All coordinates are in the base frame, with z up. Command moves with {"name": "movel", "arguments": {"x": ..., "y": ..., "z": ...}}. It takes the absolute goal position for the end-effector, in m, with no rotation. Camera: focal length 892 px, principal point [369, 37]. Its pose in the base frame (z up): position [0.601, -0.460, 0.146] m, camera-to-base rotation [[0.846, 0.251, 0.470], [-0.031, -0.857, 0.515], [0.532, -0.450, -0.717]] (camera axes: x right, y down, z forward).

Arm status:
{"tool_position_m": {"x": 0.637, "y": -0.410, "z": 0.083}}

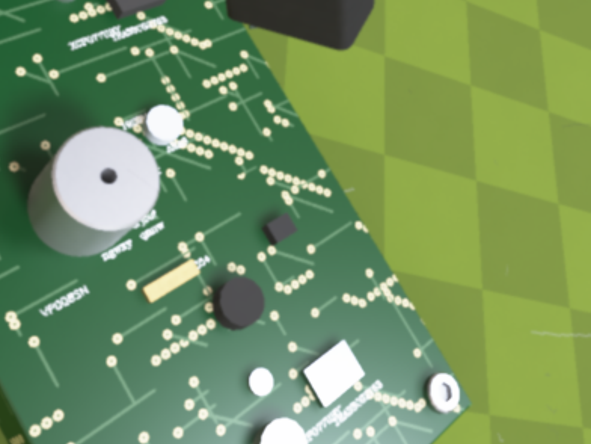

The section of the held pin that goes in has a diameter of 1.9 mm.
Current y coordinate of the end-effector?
-0.410 m

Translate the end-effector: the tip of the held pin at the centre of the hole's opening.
{"name": "movel", "arguments": {"x": 0.634, "y": -0.415, "z": 0.043}}

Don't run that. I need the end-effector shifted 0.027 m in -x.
{"name": "movel", "arguments": {"x": 0.610, "y": -0.410, "z": 0.083}}
